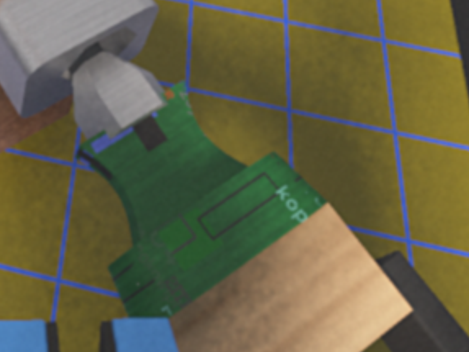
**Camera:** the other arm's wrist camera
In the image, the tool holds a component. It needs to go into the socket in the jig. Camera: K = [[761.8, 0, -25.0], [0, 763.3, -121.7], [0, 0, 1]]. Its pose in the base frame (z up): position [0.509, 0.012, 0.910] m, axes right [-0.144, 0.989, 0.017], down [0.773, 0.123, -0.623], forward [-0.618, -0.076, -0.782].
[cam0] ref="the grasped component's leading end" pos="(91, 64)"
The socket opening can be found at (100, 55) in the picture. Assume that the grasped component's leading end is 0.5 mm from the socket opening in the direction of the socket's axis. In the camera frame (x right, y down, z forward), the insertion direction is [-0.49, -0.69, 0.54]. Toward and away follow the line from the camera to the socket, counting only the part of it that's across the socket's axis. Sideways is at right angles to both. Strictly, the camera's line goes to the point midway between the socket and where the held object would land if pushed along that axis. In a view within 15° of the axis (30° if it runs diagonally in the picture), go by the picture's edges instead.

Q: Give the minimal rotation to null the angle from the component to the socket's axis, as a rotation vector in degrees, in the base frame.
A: [2, -2, -1]
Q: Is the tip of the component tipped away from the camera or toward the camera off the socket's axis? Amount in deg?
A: 3° toward
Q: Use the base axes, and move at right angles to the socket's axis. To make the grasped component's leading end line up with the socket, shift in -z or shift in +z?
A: +z
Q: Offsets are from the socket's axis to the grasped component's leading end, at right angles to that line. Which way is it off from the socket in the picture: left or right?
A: Left
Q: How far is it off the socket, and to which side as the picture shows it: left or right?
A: 3.5 mm to the left
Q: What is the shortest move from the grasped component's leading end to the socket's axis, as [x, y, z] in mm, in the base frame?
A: [-1.8, 2.4, 2.0]
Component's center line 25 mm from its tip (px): (144, 140)
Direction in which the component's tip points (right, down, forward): [-0.50, -0.71, 0.49]
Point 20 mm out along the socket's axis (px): (142, 114)
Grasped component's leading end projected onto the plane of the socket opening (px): (90, 62)
